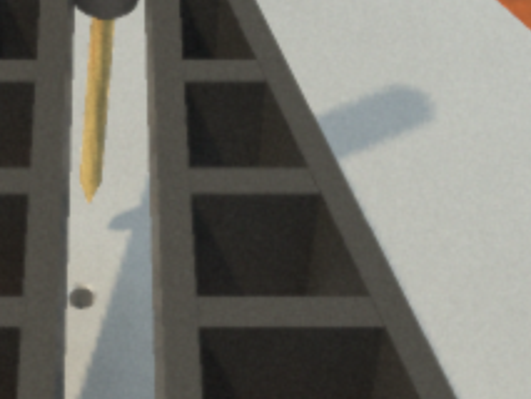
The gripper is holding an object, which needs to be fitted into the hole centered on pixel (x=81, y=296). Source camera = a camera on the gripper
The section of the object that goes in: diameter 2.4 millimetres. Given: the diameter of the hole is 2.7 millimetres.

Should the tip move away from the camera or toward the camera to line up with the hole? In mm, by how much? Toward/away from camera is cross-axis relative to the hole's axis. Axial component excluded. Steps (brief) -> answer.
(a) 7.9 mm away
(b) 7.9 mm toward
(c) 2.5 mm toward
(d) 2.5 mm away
Tip at [88, 201], hole at [81, 296]
Gap along the axis ≈ 5.8 mm
Pushed straight in, it lands at [88, 236]
Its miss has a component of 59.5 px away from the camera
Scale that way ≈ 7.55 px/mm
Offset = 59.5 / 7.55 = 7.9 mm
So: b
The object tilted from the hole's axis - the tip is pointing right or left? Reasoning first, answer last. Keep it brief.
Tip at [88, 201]
20 mm back along its center line: [99, 69]
If it were straight, that would be at [91, 69]
The difference has a component of 8.0 px right
At about 9.97 px/mm, that's 8.0 / 9.97 = 0.8 mm
Its back end leans asin(0.8 / 20) = 2° that way, so its tip points left
So: left
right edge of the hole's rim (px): [94, 296]
